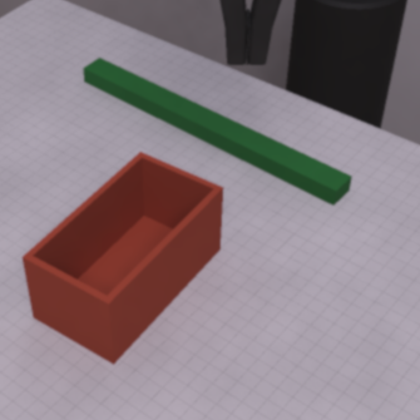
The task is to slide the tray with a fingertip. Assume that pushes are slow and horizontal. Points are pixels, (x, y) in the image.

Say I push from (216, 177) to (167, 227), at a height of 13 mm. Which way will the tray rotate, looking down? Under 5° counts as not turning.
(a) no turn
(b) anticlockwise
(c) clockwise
a
